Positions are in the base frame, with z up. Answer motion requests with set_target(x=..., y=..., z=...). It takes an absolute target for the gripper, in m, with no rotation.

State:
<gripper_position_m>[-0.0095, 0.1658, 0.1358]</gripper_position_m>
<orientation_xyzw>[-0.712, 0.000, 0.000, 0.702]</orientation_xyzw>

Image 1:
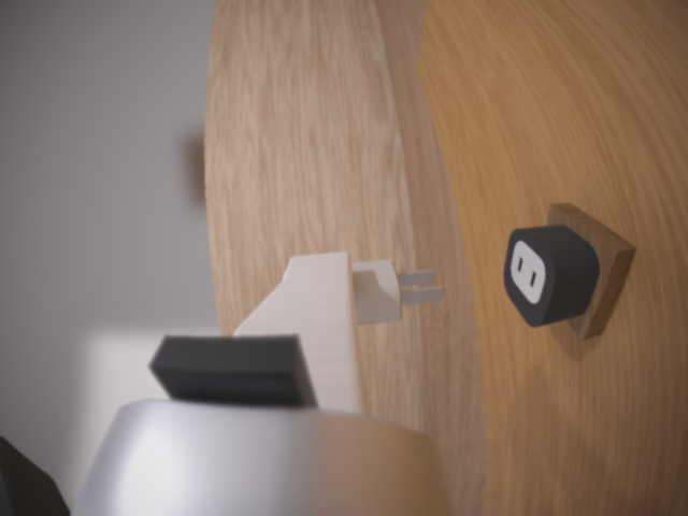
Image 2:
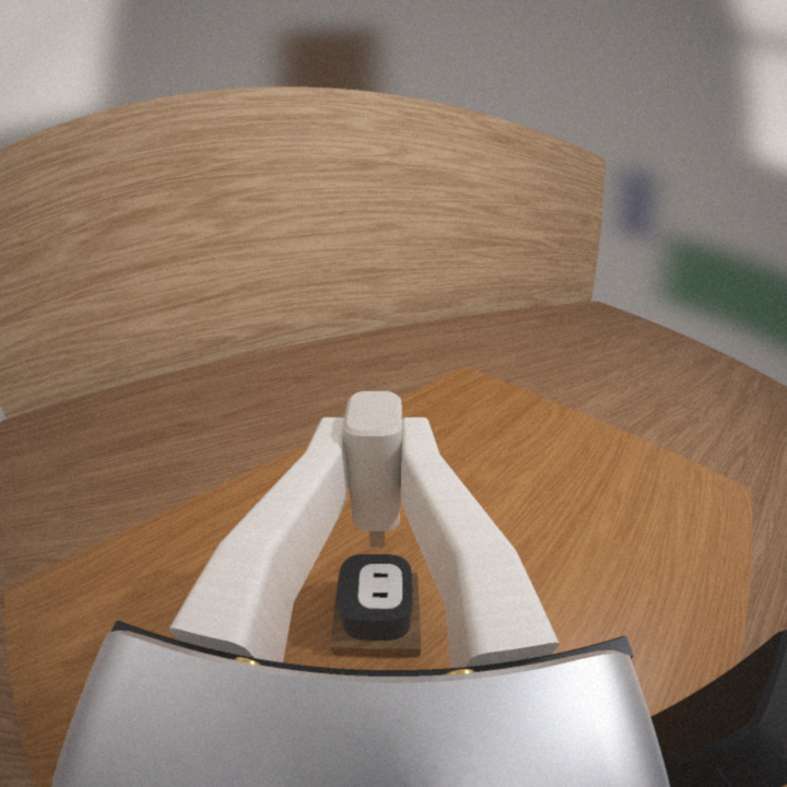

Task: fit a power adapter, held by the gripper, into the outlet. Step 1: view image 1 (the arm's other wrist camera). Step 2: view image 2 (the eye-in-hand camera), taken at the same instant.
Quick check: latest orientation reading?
[-0.712, 0.000, 0.000, 0.702]
